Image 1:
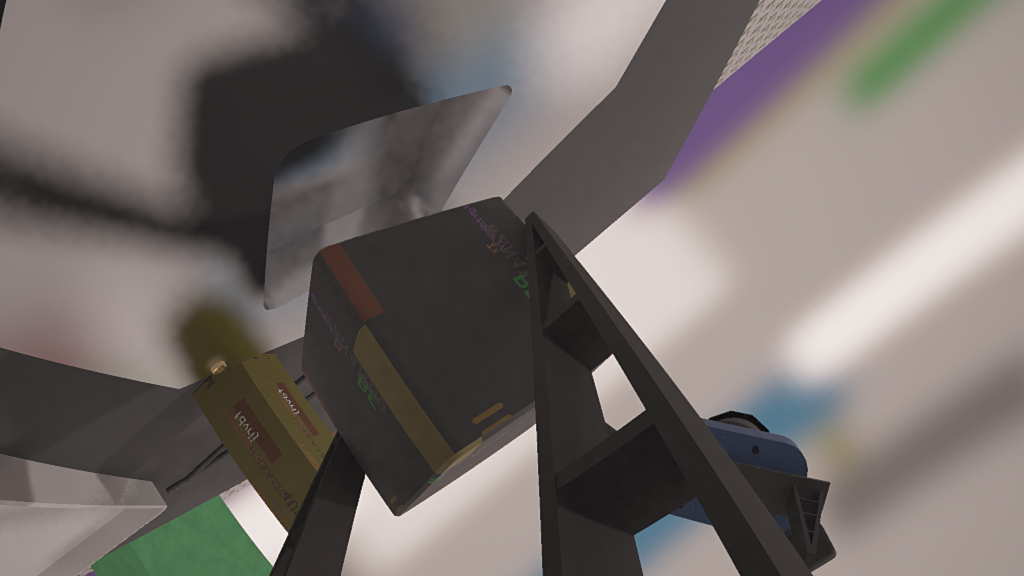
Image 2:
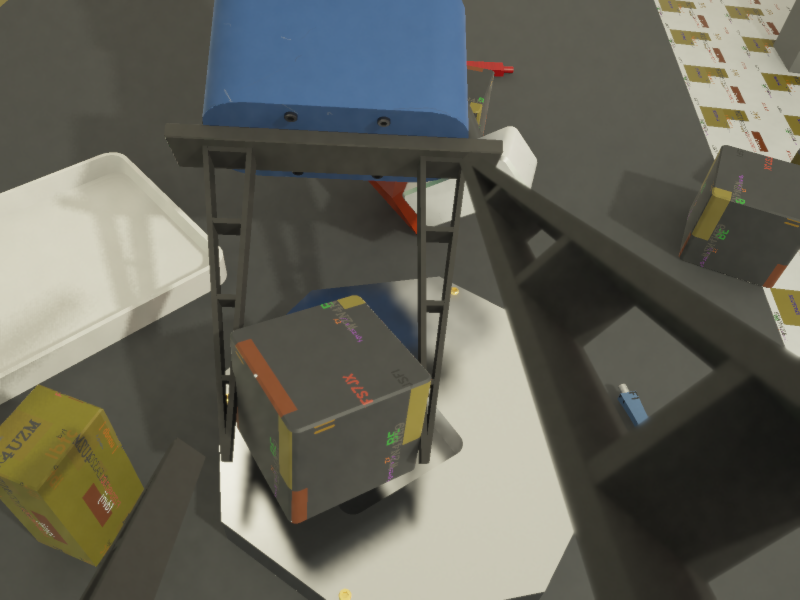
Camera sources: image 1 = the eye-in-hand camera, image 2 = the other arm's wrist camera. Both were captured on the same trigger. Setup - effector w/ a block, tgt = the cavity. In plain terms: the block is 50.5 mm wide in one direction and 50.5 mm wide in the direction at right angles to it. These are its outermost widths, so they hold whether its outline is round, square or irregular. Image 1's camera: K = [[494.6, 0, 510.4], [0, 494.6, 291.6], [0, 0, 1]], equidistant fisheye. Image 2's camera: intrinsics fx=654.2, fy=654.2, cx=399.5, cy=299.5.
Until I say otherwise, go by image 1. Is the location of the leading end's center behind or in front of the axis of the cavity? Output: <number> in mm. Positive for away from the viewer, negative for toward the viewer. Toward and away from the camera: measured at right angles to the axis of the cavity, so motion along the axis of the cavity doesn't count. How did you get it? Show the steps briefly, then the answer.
Image 1: leading end at [393, 285], cavity at [380, 200]
Image 2: leading end at [324, 446], cavity at [371, 427]
Let g be the gap along the axis, d the offset away from image 1's camera, and s the offset to the right in image 1
s ≈ -9.4 mm
In image 1 it looks 18.7 mm out along the axis: 0.92 g + 0.39 d + 0.02 s = 18.7
In image 2 it looks -7.6 mm out along the axis: 0.51 g - 0.79 d - 0.34 s = -7.6
Solving: g = 11.6 mm, d = 21.1 mm
Answer: 21.1

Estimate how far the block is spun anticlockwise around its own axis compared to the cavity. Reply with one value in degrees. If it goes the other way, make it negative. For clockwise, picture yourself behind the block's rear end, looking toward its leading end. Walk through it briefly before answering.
Across its leading end, its midline runs from [306, 319] to [467, 258]
Matched to the cavity, that would run from [306, 322] to [468, 255]
So it's rolled about 2° clockwise
Answer: -2

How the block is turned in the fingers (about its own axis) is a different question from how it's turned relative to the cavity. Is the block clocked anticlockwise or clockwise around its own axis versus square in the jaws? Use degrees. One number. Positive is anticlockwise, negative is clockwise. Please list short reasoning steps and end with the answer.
Across its leading end, its midline runs from [306, 319] to [467, 258]
Square in the fingers, that would run from [324, 283] to [445, 287]
So it's rolled about 30° anticlockwise
Answer: 30

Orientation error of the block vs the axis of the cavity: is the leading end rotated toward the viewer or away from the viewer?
Away

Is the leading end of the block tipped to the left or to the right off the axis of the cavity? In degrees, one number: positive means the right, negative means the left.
2

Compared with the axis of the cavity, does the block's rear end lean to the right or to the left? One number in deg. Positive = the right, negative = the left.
-2
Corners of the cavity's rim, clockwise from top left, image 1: [278, 150], [520, 81], [432, 226], [263, 316]
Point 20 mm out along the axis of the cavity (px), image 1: [435, 271]
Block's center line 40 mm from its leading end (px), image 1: [488, 416]
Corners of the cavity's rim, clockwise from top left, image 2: [276, 408], [391, 351], [468, 446], [347, 520]
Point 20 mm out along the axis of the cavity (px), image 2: [373, 399]
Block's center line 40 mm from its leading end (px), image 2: [328, 367]
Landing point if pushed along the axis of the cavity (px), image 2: [325, 461]
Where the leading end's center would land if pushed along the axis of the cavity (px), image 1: [368, 251]
